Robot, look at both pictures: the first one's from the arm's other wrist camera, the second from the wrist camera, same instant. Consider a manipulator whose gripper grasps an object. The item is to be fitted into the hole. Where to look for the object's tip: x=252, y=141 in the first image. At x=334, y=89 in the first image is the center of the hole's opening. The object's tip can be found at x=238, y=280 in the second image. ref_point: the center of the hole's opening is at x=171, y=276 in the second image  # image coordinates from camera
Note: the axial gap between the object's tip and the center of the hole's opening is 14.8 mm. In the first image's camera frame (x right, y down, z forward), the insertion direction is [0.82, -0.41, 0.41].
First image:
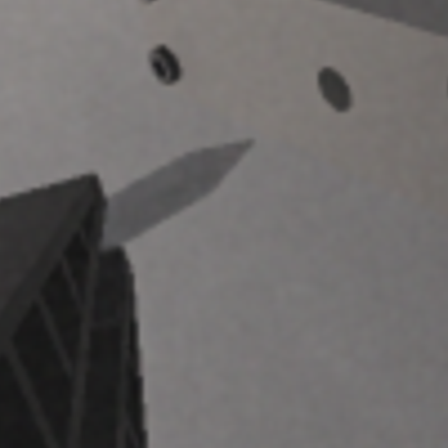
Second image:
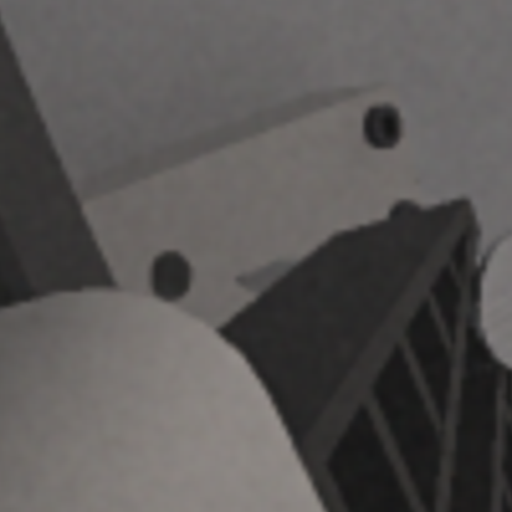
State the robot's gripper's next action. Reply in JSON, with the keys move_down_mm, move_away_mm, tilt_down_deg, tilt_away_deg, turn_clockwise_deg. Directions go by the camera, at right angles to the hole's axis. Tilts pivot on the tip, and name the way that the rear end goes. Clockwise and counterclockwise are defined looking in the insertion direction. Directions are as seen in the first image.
{"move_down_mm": -0.6, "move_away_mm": 0.3, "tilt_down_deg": -1, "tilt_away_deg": 1, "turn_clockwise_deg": 0}

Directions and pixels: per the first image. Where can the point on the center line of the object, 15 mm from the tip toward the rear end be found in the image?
x=157, y=196

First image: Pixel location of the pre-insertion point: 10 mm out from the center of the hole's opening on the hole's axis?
x=277, y=121

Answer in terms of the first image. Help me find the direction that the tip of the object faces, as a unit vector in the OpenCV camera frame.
[0.80, -0.42, 0.43]

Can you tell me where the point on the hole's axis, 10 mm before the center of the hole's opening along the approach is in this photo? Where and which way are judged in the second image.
x=218, y=279

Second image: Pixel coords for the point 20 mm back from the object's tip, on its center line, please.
x=351, y=288

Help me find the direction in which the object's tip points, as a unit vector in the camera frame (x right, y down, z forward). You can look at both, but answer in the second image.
[-0.76, 0.06, 0.65]

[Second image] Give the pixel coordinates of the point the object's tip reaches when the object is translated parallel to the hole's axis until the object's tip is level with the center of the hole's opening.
x=166, y=275

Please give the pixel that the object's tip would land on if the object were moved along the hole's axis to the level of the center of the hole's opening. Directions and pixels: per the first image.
x=338, y=93
